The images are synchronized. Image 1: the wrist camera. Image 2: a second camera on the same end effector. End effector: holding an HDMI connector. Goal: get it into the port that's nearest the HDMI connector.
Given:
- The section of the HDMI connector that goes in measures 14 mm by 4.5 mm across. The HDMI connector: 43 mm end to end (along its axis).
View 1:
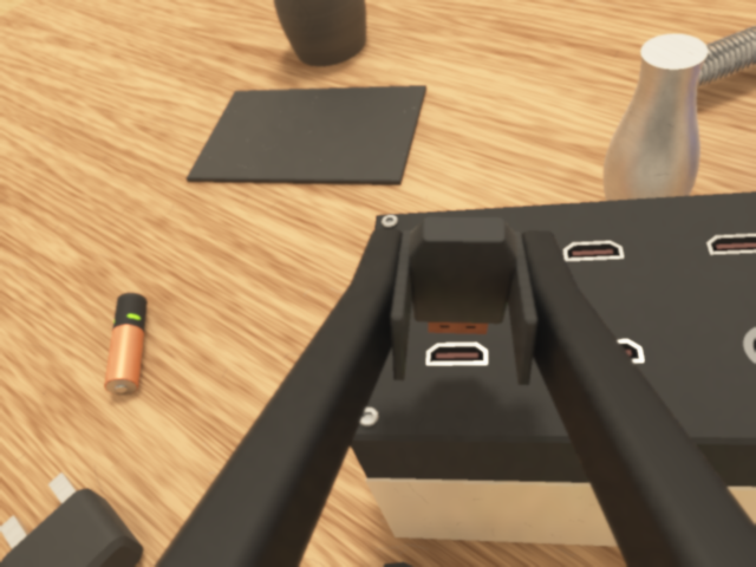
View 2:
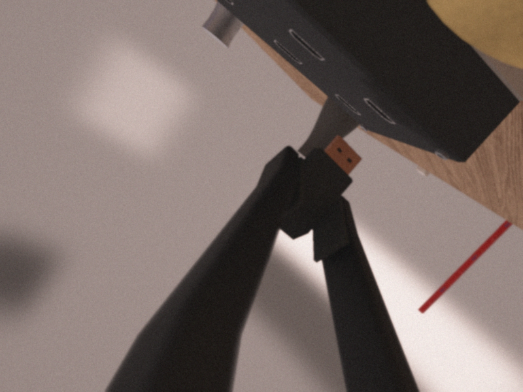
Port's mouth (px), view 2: [378, 111]
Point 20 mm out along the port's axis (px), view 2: [346, 150]

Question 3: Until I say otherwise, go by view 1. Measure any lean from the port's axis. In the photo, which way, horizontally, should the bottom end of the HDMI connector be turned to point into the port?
Right

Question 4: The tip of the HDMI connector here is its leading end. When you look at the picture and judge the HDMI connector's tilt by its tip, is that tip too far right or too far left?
The tip is too far left.
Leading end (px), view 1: [457, 325]
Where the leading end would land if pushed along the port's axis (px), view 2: [379, 109]

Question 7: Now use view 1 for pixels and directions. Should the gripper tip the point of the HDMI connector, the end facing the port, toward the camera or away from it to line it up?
Toward the camera
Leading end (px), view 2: [348, 146]
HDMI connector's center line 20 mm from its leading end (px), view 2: [316, 184]
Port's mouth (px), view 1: [456, 353]
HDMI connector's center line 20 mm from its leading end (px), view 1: [459, 287]
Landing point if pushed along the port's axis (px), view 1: [463, 364]

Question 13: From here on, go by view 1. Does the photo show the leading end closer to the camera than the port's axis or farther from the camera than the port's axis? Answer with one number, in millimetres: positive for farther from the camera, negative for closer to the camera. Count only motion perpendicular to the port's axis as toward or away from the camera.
-3.5

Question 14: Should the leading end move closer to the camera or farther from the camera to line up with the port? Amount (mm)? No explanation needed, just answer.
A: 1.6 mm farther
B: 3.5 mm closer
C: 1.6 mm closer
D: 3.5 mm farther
D
